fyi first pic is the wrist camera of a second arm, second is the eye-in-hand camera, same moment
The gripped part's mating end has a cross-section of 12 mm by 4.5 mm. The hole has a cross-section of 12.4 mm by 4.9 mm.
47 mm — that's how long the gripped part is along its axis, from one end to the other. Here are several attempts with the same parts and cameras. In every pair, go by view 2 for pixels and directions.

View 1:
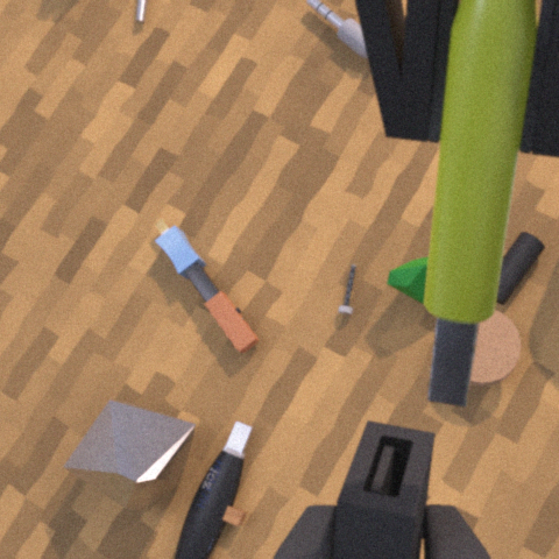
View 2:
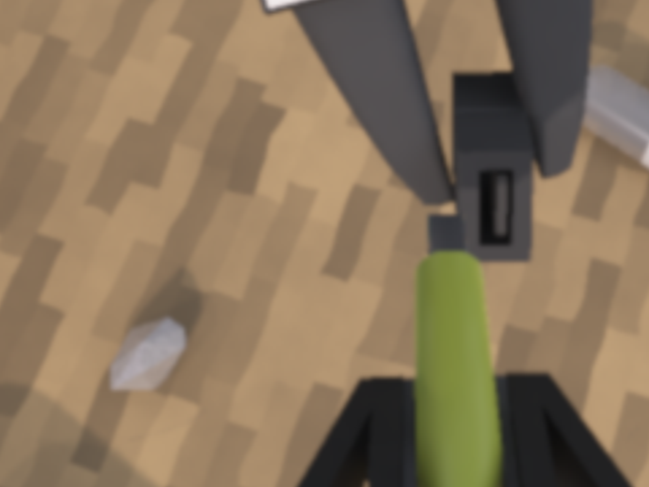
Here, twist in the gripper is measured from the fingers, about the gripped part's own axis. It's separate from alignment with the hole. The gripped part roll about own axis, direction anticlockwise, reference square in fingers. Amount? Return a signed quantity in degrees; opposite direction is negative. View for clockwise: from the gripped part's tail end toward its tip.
0
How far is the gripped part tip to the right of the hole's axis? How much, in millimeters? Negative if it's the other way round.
-7
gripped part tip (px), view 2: (446, 254)

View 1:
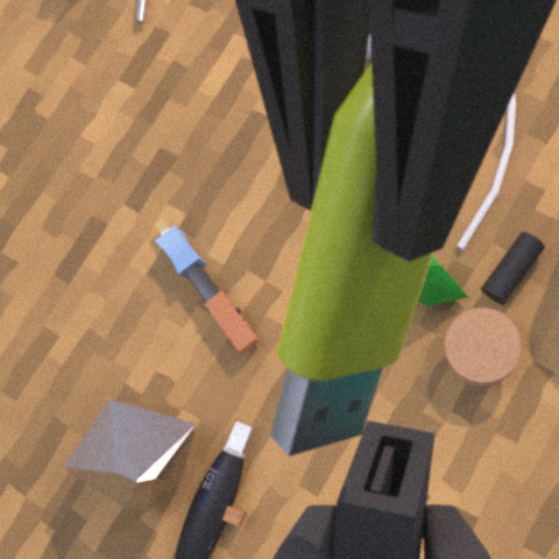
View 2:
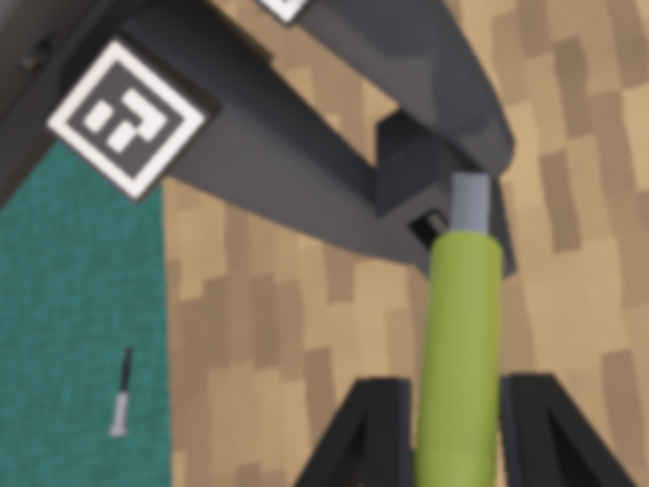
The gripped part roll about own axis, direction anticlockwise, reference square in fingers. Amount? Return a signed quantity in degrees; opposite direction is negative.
-3
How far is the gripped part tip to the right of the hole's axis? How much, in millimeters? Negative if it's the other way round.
3
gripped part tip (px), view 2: (468, 210)

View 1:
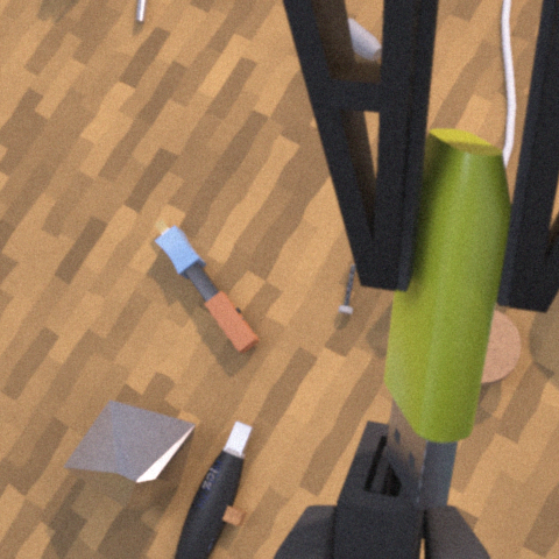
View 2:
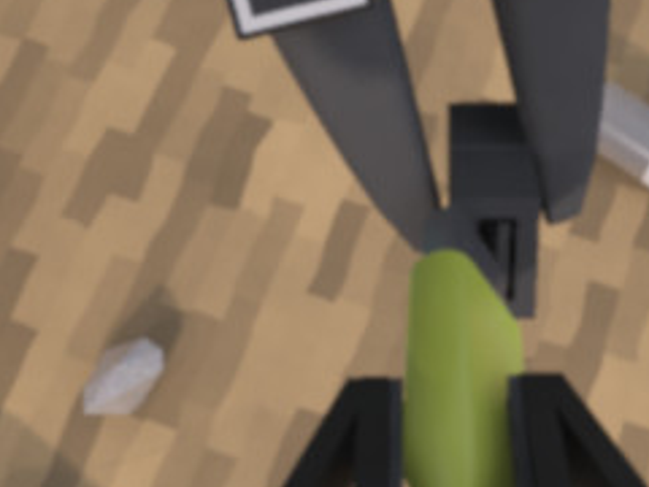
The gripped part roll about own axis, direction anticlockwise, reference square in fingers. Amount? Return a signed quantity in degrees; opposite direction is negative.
30
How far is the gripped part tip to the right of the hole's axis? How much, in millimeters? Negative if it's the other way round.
-4
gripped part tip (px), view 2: (463, 244)

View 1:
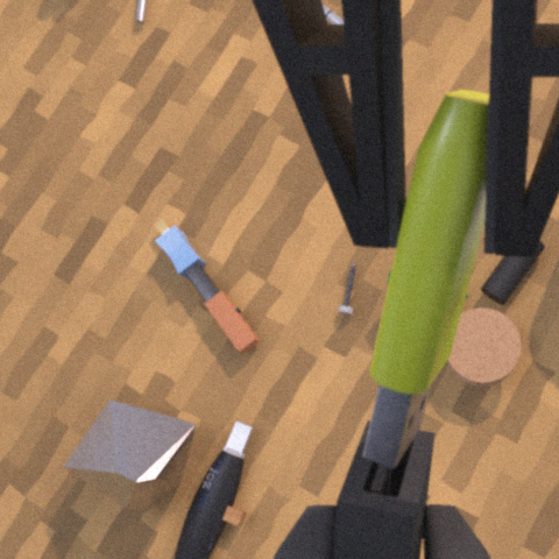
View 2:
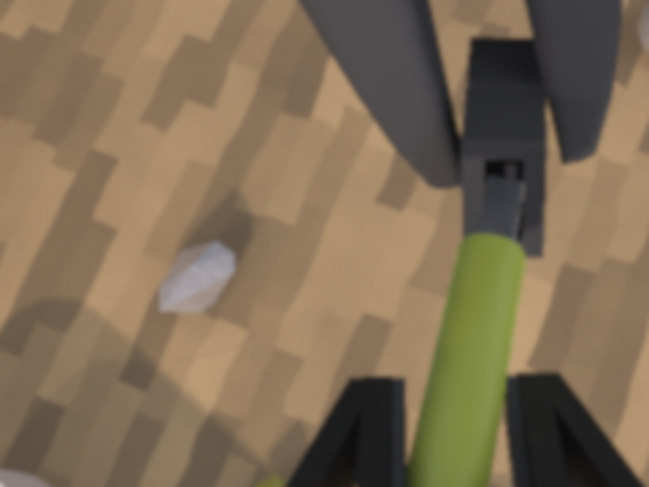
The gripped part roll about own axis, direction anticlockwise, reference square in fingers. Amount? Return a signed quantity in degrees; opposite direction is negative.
-8
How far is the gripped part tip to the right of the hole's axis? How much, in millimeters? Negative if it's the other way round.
0
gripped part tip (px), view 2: (499, 214)
